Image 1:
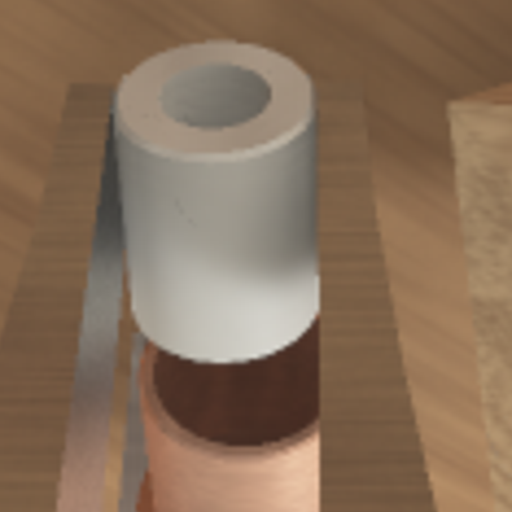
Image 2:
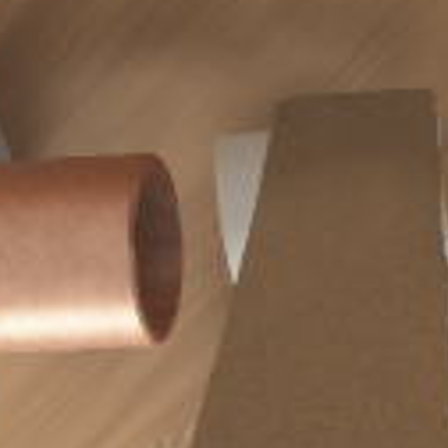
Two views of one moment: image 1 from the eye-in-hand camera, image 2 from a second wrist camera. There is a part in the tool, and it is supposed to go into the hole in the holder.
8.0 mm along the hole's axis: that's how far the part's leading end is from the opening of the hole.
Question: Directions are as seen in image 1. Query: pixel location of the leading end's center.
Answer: (226, 296)

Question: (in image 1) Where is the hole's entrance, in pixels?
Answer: (247, 368)

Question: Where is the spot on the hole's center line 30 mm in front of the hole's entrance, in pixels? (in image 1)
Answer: (234, 151)

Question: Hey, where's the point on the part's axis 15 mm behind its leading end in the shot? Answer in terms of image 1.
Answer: (219, 171)

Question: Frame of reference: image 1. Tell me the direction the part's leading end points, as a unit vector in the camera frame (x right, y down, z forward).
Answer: [0.01, 0.81, 0.58]

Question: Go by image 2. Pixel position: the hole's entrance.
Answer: (159, 248)

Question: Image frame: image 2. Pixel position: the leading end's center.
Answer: (230, 218)

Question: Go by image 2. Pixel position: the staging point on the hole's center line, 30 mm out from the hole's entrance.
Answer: (431, 235)

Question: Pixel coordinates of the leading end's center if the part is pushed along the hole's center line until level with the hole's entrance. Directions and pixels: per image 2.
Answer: (159, 221)

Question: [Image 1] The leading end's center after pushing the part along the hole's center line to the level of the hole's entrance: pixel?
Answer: (230, 348)

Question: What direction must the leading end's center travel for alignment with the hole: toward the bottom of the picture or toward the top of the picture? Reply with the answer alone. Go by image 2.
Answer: down

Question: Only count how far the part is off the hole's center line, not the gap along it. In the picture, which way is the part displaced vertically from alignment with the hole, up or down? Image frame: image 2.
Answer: Up

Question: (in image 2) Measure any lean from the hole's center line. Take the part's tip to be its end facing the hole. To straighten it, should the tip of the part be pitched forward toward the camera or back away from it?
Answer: The tip should be pitched back away from the camera.

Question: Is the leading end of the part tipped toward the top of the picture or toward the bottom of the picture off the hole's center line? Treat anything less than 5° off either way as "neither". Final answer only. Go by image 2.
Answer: down

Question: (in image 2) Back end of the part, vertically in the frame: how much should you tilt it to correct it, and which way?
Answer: 6°, down
